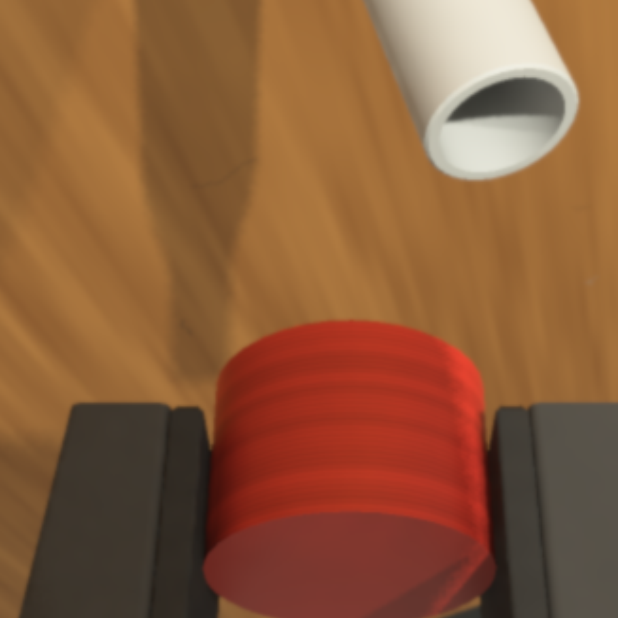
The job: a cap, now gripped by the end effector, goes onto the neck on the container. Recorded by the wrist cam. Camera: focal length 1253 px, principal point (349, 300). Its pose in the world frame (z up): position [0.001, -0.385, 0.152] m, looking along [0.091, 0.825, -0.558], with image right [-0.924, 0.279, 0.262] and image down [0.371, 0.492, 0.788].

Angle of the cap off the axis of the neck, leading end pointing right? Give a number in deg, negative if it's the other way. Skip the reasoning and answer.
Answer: 15

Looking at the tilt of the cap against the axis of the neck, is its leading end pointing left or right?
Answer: Right

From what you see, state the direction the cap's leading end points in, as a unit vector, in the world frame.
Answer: [-0.25, 0.07, -0.97]

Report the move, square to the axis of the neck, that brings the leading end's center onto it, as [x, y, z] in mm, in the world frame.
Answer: [-14.8, -2.7, 0.0]

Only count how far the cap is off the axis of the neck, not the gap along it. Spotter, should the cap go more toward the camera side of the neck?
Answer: Yes

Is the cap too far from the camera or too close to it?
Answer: Too far from the camera, by 3.0 mm.

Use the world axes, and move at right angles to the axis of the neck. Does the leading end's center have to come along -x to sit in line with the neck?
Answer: Yes

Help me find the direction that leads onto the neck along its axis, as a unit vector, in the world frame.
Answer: [0.00, 0.00, -1.00]

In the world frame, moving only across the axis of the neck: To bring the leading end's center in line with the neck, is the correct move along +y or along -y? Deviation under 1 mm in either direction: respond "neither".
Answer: -y
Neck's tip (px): (502, 126)
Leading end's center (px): (349, 391)
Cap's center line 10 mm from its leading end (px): (349, 544)
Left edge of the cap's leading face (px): (224, 409)
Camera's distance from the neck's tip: 8.1 cm
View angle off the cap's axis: 59 degrees
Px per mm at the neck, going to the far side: 10.0
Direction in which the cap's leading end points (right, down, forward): [0.00, -0.82, 0.57]
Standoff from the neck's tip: 12.4 mm
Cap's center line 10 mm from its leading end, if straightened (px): (395, 538)
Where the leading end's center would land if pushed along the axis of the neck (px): (300, 236)
